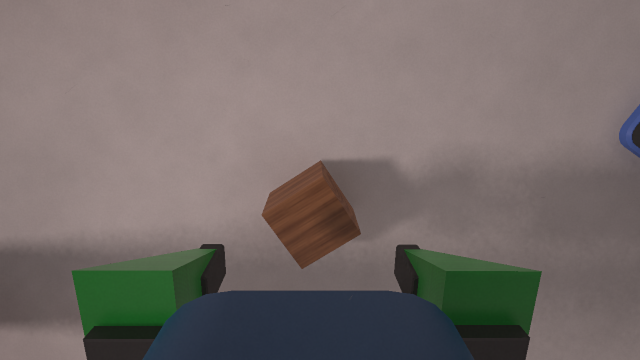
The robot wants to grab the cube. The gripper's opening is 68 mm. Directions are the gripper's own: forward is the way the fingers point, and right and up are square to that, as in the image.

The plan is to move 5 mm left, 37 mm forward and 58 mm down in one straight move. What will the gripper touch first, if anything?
Nothing

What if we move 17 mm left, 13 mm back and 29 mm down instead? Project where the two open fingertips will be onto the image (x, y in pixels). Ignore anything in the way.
(178, 343) and (354, 342)
